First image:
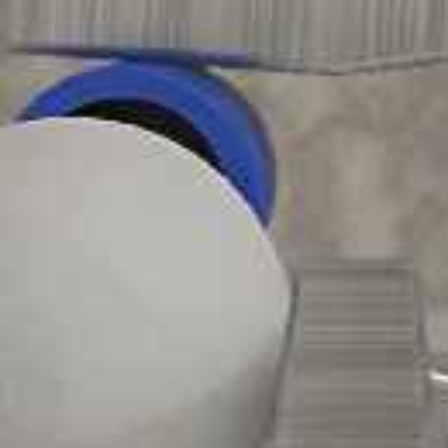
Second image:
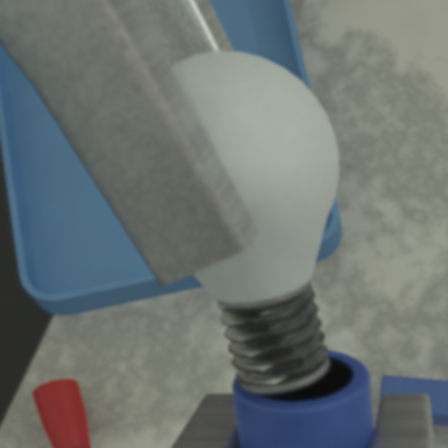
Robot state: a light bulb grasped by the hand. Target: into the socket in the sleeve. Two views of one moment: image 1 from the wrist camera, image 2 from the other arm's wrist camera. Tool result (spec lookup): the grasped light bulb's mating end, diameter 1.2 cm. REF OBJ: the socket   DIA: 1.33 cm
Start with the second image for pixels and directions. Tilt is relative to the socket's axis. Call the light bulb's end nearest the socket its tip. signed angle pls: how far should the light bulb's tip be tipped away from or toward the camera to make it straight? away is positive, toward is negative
+3°
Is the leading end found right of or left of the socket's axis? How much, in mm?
Left, 2.0 mm
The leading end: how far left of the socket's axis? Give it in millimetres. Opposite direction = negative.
2.0
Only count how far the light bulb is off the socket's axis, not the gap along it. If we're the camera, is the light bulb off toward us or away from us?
toward us
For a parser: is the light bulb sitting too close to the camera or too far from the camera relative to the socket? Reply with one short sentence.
It is too close to the camera.
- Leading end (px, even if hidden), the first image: (141, 232)
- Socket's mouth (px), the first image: (124, 201)
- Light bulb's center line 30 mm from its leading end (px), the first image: (63, 354)
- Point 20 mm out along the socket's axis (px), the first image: (85, 229)
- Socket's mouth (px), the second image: (301, 377)
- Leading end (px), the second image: (284, 373)
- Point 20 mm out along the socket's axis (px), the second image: (285, 224)
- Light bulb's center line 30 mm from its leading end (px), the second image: (225, 131)
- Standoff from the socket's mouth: 1.1 mm
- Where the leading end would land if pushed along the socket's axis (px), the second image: (285, 381)
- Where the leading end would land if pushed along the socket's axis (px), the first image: (143, 231)
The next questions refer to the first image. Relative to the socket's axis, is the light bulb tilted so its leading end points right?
Yes
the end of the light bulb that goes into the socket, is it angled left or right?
right
